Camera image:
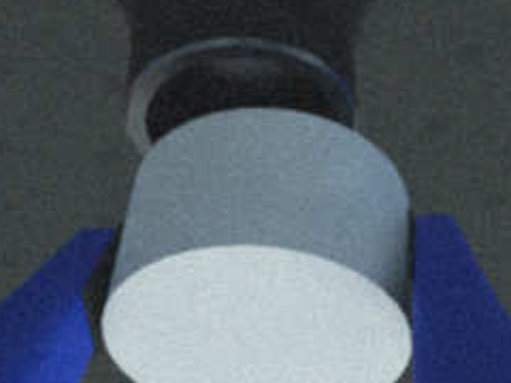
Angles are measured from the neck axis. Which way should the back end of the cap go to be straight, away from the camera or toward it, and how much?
Away from the camera, 4 degrees.

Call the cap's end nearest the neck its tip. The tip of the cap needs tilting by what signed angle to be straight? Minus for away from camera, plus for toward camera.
+4°

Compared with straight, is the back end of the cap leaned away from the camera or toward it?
Toward the camera

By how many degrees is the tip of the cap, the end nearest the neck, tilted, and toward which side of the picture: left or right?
5° to the right

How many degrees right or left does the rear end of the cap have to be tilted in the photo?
5° right.

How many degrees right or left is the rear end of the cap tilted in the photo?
5° left.

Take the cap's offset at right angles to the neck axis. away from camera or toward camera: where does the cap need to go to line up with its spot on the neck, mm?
toward camera, 3.9 mm

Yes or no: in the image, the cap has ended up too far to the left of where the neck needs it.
No
